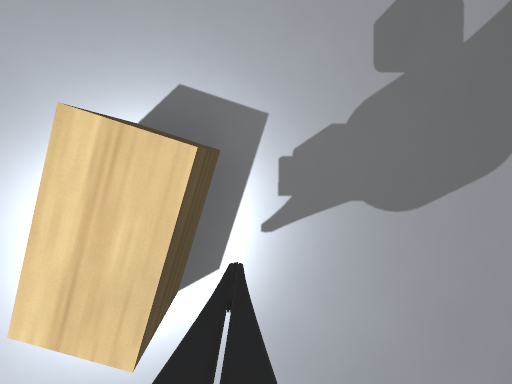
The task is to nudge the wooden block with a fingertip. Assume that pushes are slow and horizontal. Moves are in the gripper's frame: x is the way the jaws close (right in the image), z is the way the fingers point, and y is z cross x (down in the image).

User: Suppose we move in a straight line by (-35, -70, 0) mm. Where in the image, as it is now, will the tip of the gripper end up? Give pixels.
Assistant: (166, 135)

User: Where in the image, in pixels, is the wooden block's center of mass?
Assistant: (135, 224)

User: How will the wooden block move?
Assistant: It slides, and turns counterclockwise by about 25° (seen from above).

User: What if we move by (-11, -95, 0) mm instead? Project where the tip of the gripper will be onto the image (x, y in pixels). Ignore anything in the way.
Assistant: (211, 82)

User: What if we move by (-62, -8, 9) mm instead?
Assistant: (128, 245)

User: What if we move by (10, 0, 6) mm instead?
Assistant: (254, 262)
